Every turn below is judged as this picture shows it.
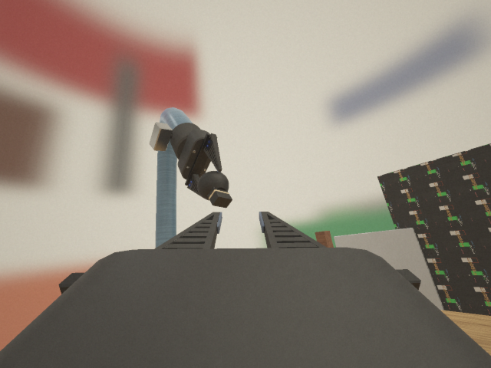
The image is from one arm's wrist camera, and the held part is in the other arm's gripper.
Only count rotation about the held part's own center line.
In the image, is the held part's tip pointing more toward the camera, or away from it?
Toward
